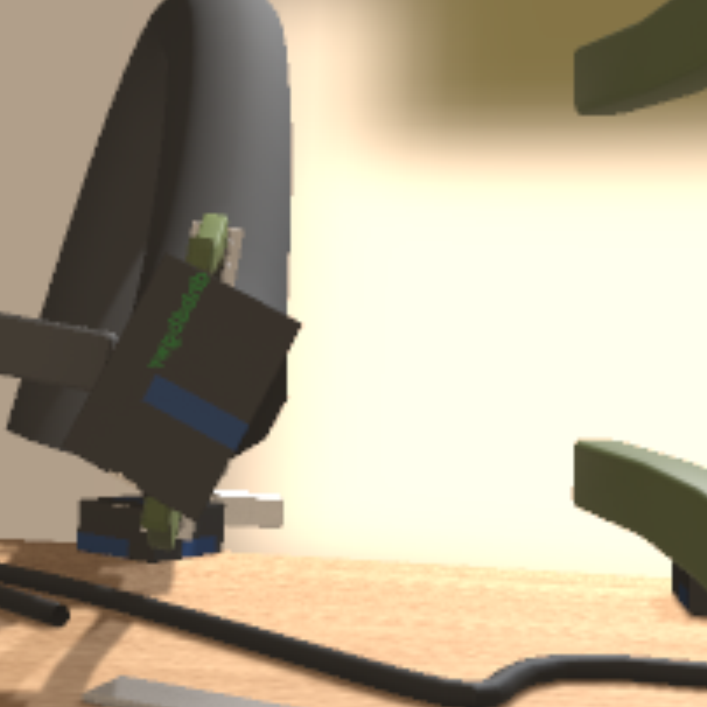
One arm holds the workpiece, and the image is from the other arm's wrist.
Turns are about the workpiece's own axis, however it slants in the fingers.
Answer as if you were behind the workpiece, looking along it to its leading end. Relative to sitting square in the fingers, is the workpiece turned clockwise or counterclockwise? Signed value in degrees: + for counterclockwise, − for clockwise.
18
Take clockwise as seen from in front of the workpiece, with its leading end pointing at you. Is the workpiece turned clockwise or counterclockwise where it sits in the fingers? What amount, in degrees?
18° clockwise
